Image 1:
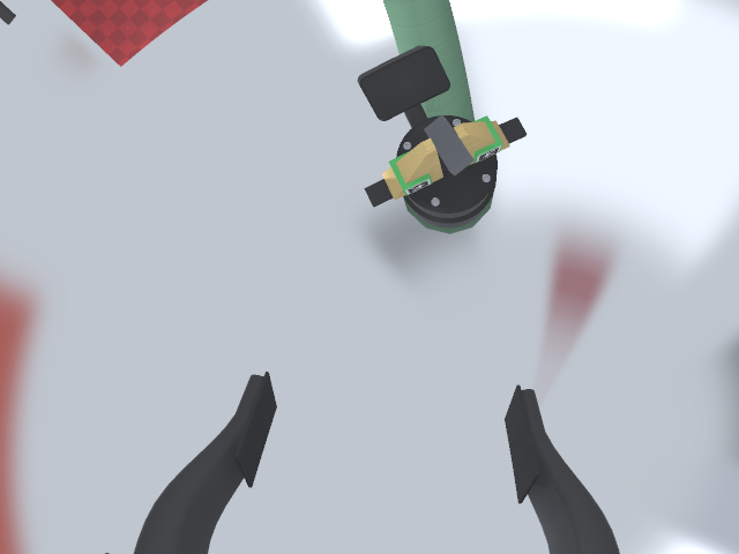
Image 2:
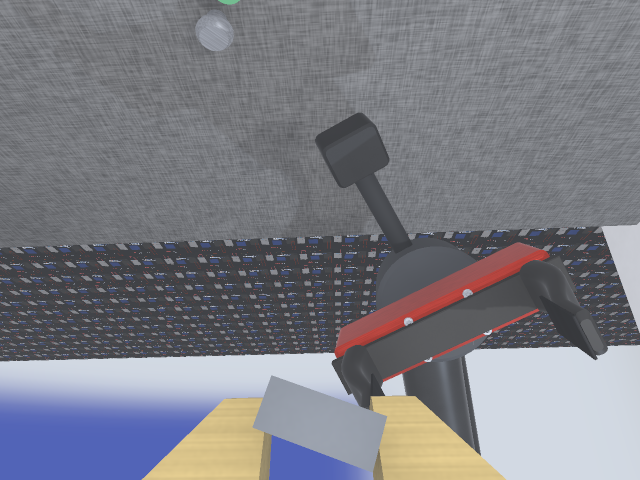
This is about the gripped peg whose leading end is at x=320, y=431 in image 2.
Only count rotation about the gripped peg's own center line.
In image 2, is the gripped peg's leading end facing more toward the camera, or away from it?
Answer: Away
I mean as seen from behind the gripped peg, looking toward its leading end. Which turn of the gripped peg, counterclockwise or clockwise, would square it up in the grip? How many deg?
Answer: 20° counterclockwise
